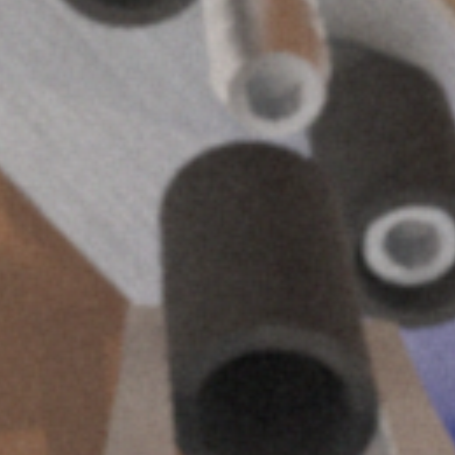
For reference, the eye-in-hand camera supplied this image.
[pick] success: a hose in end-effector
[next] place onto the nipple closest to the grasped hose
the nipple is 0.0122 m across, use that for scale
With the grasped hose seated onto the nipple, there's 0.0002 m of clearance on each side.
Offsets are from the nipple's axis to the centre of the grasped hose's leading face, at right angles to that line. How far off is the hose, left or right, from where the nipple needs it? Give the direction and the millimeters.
4 mm left

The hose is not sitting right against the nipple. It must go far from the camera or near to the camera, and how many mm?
Near to the camera, by 3 mm.
